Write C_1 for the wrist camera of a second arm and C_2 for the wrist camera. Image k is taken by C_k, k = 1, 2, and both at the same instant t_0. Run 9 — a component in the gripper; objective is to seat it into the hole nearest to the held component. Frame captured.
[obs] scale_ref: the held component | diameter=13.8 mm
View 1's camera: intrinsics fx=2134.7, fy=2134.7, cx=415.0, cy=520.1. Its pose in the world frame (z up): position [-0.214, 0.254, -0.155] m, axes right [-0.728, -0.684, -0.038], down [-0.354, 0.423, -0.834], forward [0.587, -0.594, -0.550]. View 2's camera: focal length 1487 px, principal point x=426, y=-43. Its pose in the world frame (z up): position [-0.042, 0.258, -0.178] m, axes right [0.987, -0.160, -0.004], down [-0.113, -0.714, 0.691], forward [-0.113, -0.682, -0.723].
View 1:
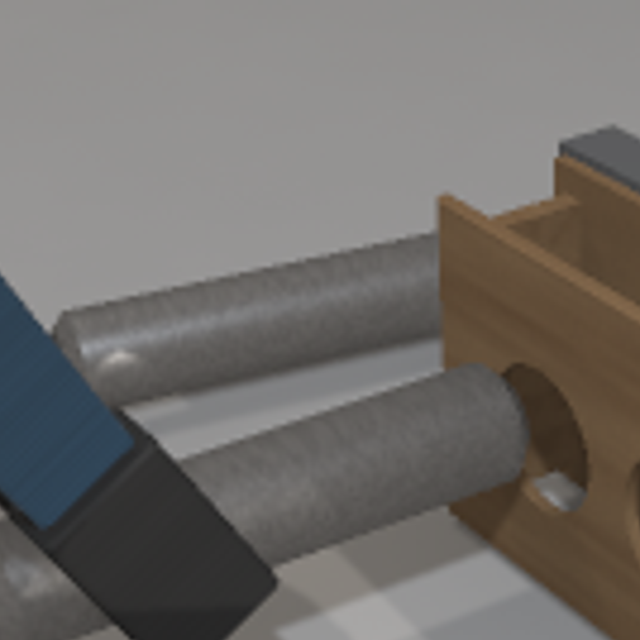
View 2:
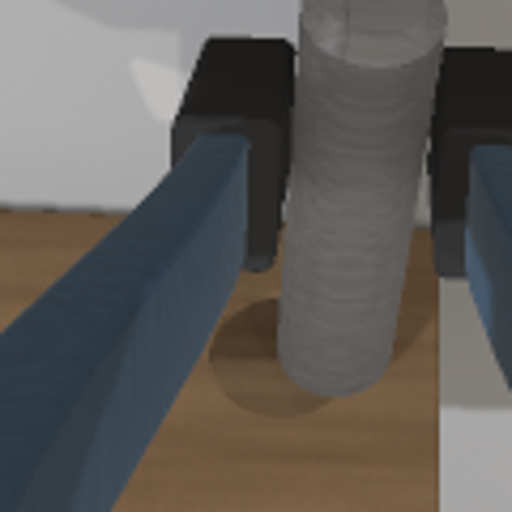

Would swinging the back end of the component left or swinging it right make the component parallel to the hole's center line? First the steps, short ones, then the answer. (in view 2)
Tip at x=333, y=353
50 mm back along its center line: x=365, y=82
If it were straight, that would be at x=348, y=80
The difference has a component of 17.8 px right
At about 10.21 px/mm, that's 17.8 / 10.21 = 1.7 mm
Its back end leans asin(1.7 / 50) = 2° that way, so its tip points left
Answer: Left
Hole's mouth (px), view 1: x=539, y=440
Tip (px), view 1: x=504, y=417
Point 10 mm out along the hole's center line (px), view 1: x=464, y=470
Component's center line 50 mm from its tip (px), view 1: x=89, y=561
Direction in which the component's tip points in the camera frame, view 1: [0.85, -0.31, 0.42]
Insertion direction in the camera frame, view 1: [0.83, -0.33, 0.44]
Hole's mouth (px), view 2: x=282, y=352
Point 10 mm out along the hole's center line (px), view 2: x=282, y=306
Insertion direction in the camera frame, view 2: [-0.07, 0.72, 0.69]
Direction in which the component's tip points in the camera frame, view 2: [-0.11, 0.72, 0.69]
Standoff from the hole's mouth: 0.3 mm
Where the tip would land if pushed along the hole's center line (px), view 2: x=333, y=355
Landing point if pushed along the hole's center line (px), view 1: x=506, y=416

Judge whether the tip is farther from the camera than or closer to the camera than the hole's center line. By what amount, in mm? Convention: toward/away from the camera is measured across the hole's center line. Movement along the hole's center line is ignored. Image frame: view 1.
Farther, 4.9 mm

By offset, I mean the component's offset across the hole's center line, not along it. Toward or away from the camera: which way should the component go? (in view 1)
Toward the camera
